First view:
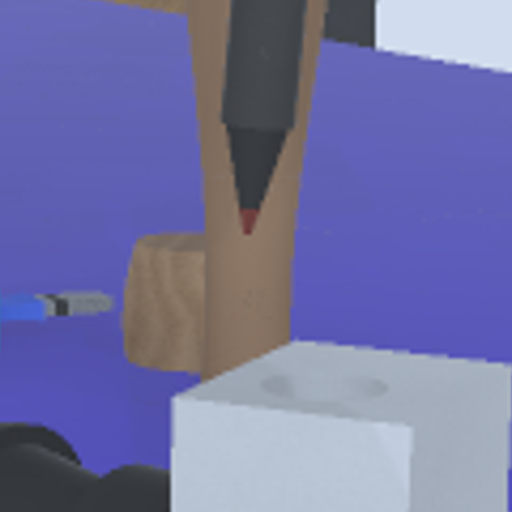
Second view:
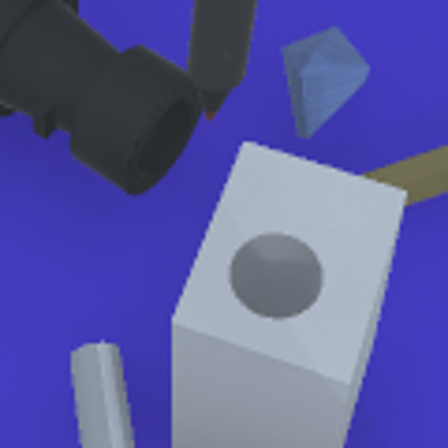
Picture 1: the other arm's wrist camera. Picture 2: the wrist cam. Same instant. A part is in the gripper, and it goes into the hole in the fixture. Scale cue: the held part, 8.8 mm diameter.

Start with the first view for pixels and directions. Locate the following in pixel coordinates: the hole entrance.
[323, 386]
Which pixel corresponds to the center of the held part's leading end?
[247, 234]
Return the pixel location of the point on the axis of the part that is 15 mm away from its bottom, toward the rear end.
[259, 108]
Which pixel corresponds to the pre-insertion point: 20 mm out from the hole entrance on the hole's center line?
[329, 209]
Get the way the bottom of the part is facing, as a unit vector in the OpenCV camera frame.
[-0.11, 0.98, 0.15]
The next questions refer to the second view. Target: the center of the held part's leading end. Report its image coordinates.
[209, 119]
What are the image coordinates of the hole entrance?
[276, 274]
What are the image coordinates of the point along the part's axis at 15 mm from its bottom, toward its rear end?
[217, 60]
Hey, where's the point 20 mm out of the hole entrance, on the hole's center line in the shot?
[283, 206]
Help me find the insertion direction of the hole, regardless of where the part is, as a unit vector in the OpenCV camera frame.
[0.00, 0.68, 0.73]
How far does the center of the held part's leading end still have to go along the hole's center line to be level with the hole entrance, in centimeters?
1.36 cm
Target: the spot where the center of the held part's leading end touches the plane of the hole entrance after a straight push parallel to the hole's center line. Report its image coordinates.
[207, 167]
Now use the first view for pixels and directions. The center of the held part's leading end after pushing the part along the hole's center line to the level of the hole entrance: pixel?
[244, 347]
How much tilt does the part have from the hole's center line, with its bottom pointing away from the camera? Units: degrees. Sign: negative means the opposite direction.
-0.9
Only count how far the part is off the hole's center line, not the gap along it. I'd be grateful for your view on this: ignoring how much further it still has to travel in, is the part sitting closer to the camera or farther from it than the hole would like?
farther
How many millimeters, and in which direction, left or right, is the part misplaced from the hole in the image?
9.3 mm, left
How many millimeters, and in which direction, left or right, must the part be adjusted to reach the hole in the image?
9.3 mm, right
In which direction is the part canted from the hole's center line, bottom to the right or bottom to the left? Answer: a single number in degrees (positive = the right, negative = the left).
-3.9
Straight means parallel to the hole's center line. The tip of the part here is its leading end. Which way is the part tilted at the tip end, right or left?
Left
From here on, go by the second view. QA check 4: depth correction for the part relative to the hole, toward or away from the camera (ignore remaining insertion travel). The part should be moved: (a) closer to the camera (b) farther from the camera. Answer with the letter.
a
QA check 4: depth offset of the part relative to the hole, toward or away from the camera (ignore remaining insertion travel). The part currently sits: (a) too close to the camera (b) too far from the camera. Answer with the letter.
b
